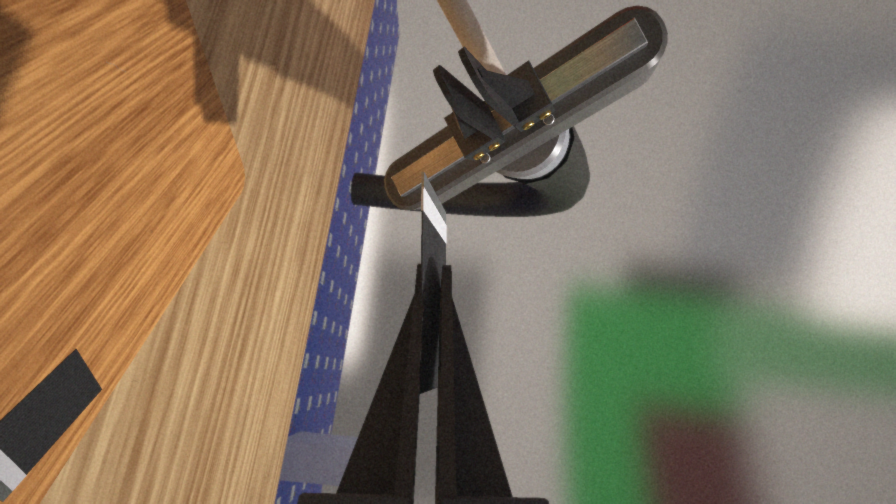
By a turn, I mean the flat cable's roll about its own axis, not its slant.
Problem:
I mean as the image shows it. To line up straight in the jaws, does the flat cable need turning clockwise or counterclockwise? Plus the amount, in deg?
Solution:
Clockwise, 13.1°
